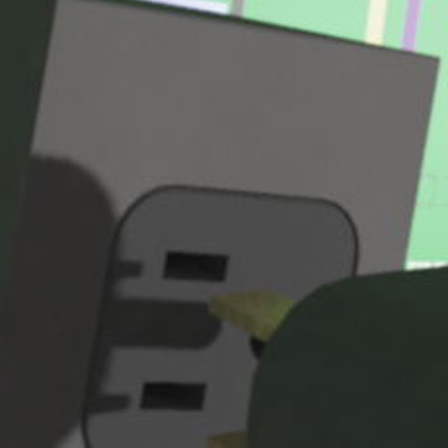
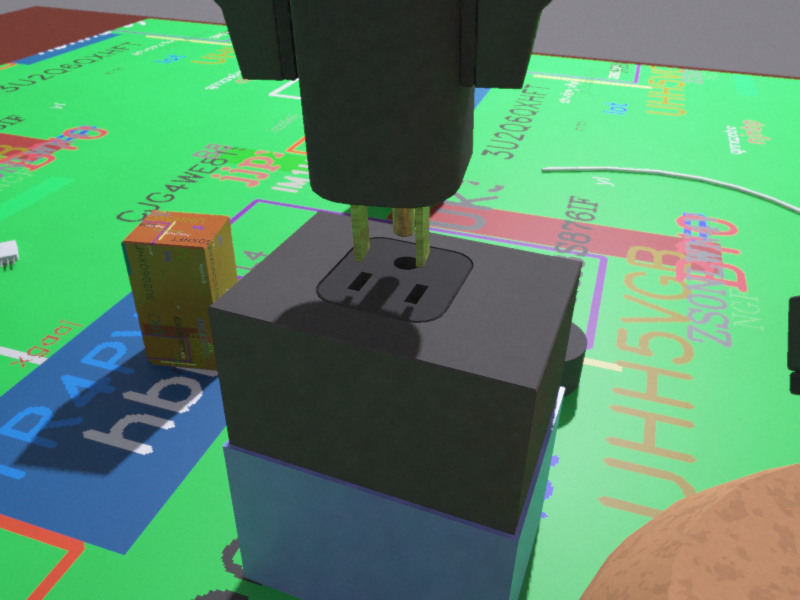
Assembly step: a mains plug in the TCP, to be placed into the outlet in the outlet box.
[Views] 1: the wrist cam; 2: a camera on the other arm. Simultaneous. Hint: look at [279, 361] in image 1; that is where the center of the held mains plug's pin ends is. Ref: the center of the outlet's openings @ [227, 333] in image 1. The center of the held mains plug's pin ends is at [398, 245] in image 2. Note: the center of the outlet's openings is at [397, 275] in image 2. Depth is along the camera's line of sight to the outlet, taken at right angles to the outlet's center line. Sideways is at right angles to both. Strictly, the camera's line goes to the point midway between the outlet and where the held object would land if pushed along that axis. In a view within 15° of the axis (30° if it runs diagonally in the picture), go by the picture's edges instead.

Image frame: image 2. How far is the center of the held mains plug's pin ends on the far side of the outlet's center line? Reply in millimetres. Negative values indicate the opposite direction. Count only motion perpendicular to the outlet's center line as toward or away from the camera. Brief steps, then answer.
Image 2: tip at [398, 245], outlet at [397, 275]
Image 1: tip at [279, 361], outlet at [227, 333]
Let g be the gap along the axis, d the offset away from image 2's camera, and s the offset to the right in image 2
s ≈ 0.1 mm
In image 2 it looks 6.3 mm out along the axis: 0.86 g + 0.52 d = 6.3
In image 1 it looks -0.2 mm across the axis (down is positive): -0.69 d + 0.73 s = -0.2
Solving: g = 7.1 mm, d = 0.4 mm
Answer: 0.4
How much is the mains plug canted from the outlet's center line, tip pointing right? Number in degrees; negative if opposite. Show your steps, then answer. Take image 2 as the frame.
Tip at [398, 245]
30 mm back along its center line: [393, 104]
If it were straight, that would be at [400, 104]
The difference has a component of 7.4 px left
At about 5.36 px/mm, that's 7.4 / 5.36 = 1.4 mm
Its tail end leans asin(1.4 / 30) = 3° that way, so its tip points right
Answer: 3
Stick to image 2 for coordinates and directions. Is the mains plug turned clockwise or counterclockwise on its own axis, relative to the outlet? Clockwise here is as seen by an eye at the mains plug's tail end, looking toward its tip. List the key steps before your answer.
Across its tip, its midline runs from [365, 243] to [431, 248]
Matched to the outlet, that would run from [367, 240] to [430, 251]
So it's rolled about 9° counterclockwise
Answer: counterclockwise
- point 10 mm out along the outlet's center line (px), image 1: [297, 374]
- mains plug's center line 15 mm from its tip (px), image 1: [402, 427]
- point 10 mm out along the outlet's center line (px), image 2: [397, 234]
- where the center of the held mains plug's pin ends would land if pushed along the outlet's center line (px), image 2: [397, 274]
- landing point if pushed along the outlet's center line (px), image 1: [230, 333]
